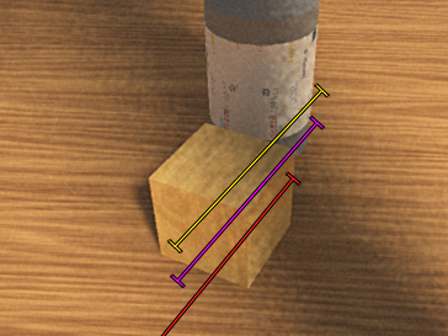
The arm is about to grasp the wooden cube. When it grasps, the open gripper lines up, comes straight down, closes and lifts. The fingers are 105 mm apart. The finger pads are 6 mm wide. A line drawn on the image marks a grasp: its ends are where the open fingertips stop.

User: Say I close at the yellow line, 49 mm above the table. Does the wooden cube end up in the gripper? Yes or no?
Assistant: No
